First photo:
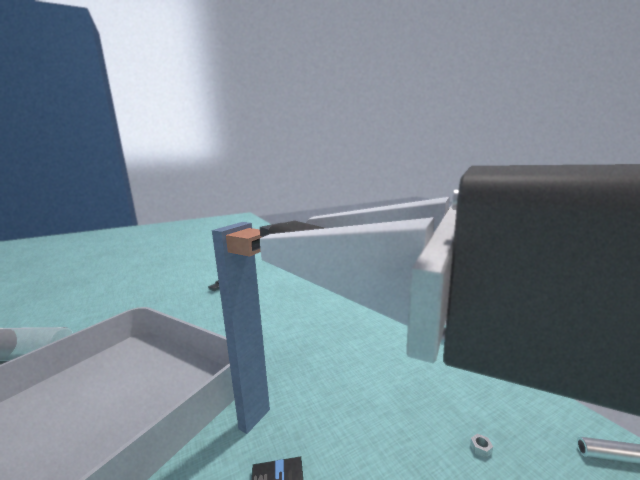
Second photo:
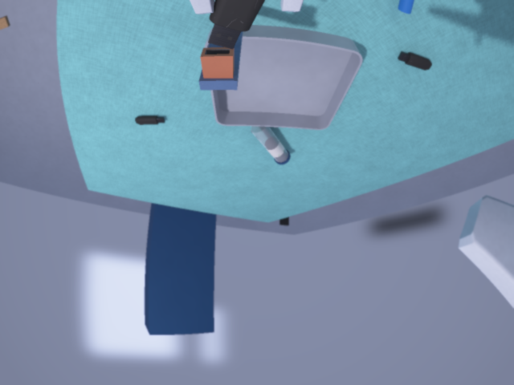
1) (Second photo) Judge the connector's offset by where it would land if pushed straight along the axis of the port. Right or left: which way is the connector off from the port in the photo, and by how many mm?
Right, 1.9 mm
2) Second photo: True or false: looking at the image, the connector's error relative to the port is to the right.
True
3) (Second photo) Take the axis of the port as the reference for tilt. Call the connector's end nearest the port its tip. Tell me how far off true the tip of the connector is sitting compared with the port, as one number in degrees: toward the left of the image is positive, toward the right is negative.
19°
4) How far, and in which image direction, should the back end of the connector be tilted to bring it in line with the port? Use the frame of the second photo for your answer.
19° to the left
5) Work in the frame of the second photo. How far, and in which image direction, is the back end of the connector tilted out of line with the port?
19° to the right
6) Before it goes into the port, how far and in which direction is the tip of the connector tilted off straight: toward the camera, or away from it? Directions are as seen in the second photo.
4° away from the camera
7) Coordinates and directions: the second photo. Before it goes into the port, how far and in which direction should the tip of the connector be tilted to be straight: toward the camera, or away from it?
4° toward the camera
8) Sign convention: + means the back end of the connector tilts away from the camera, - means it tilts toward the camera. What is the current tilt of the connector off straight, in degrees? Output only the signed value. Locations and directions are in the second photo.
-4
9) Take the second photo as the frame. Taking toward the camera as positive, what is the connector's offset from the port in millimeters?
9.5 mm
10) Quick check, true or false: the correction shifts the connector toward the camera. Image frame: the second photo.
False
